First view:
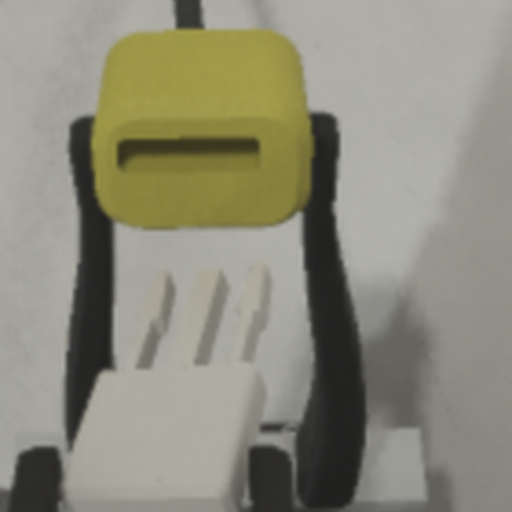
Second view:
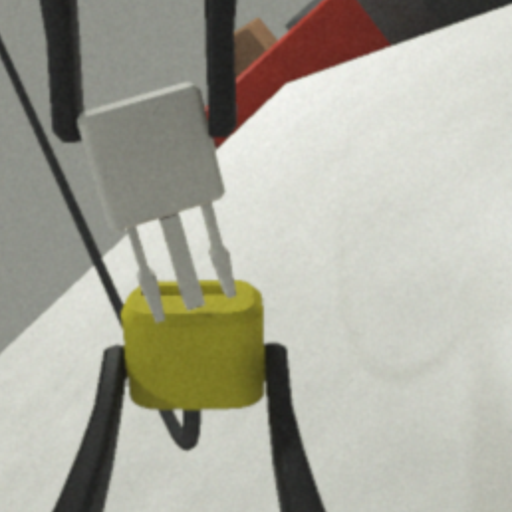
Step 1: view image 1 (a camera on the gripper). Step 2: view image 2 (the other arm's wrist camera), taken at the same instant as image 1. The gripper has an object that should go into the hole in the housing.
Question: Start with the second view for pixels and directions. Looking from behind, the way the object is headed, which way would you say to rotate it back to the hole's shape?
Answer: Clockwise.
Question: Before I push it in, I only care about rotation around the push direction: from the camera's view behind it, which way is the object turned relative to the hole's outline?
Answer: Counterclockwise
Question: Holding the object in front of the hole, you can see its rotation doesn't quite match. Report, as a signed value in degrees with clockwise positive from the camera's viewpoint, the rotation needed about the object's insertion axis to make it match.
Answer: +15.5 degrees
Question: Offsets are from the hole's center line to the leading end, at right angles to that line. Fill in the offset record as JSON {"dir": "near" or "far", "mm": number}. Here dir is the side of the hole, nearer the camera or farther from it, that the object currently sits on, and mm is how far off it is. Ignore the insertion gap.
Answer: {"dir": "near", "mm": 17.6}
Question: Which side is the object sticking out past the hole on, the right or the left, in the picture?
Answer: right
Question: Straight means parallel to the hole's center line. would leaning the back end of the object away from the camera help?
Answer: yes
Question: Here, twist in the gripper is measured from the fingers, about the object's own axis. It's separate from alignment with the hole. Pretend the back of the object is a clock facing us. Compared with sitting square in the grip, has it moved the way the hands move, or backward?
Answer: It has moved backward, 16.0°.
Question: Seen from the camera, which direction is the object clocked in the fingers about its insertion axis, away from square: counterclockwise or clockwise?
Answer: counterclockwise
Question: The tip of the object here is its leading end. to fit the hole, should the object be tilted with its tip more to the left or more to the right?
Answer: left
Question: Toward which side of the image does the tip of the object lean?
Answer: Right
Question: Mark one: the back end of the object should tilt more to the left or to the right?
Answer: right
